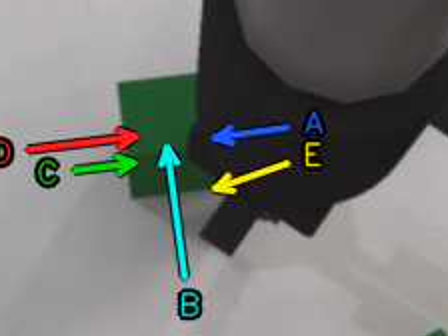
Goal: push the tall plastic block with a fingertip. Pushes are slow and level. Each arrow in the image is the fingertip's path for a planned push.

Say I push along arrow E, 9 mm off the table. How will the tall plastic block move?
It slides, and turns clockwise by about 40° (seen from above).
